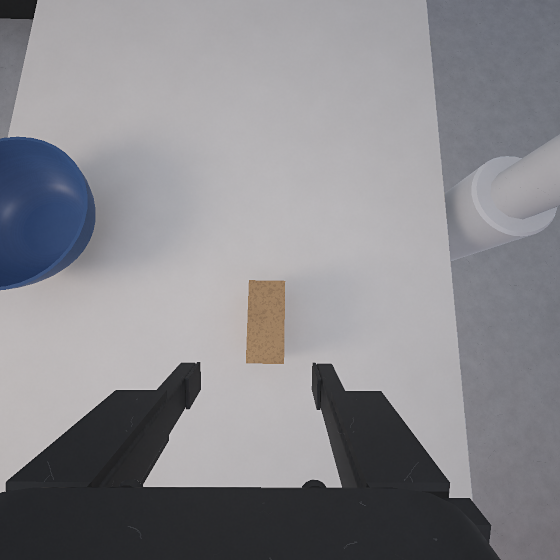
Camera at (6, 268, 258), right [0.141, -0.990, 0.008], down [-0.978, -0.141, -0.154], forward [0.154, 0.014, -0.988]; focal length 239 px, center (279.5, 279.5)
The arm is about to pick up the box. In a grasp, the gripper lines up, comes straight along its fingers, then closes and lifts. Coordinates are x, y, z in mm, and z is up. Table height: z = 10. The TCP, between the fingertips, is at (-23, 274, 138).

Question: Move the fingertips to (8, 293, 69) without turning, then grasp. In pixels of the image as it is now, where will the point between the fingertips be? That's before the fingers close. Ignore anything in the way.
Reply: (247, 310)

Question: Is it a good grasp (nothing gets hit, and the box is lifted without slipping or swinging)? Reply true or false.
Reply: false
